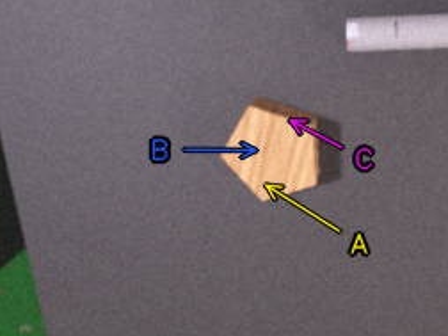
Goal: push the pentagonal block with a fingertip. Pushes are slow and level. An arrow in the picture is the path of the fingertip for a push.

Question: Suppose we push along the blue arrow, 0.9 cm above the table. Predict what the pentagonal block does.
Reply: It slides along with almost no turn.
